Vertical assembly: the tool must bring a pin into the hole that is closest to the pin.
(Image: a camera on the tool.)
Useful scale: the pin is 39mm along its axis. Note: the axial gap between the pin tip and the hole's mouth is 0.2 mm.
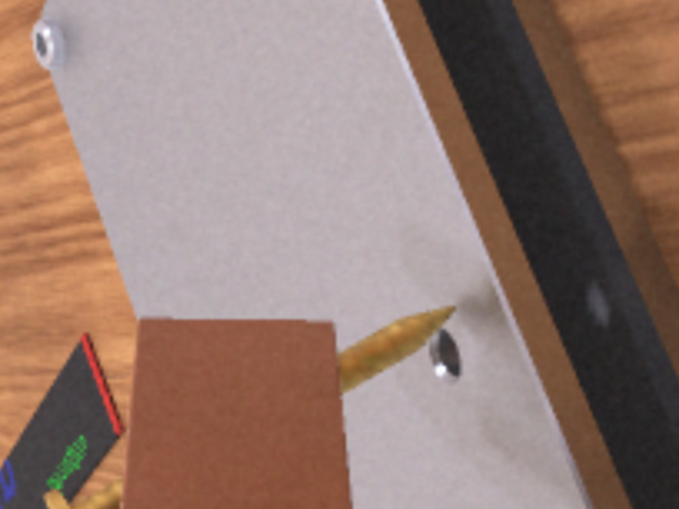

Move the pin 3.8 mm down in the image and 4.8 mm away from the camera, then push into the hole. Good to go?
Not yet. Tilt the pin's tail end 13 degrees up in the image and 12 degrees towards the camera, pivoting on its leading end. Then make that move, and push it straight in.
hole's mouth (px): x=444, y=355
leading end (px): x=455, y=307
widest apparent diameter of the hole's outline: 46 px
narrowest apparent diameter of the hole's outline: 22 px
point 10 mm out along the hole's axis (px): x=350, y=384
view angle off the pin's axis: 72 degrees
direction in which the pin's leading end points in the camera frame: [0.85, -0.44, 0.28]
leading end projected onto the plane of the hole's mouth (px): x=457, y=307
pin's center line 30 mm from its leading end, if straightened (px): x=150, y=397
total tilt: 17 degrees
